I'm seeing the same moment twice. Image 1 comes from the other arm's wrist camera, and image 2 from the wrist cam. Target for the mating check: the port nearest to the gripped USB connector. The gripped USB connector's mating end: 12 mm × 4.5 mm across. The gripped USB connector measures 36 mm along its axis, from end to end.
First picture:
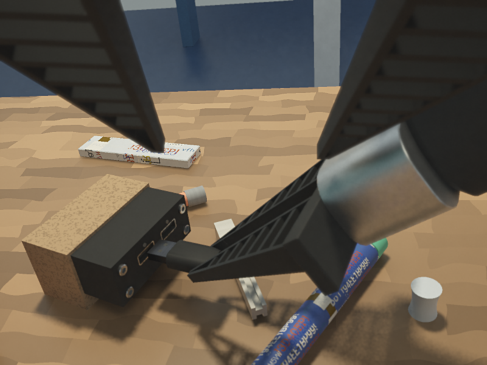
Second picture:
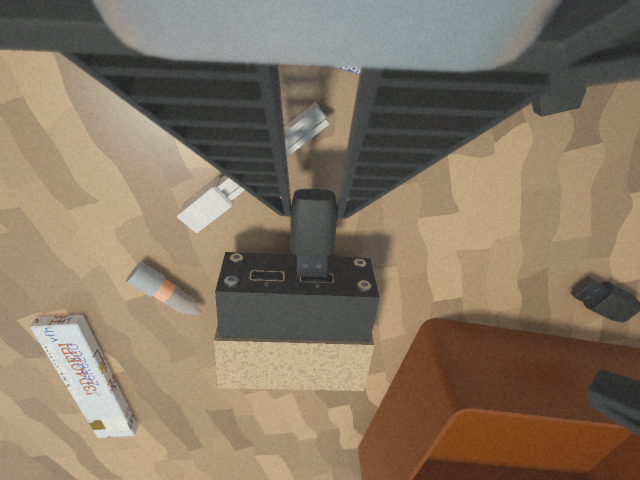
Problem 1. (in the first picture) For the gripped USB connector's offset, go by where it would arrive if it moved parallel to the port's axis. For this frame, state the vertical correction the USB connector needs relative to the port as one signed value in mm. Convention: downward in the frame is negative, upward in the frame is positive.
-3 mm

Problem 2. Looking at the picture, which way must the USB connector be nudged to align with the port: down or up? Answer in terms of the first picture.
Down

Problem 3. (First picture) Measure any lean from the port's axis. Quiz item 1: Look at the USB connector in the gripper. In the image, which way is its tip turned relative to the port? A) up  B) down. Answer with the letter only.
B
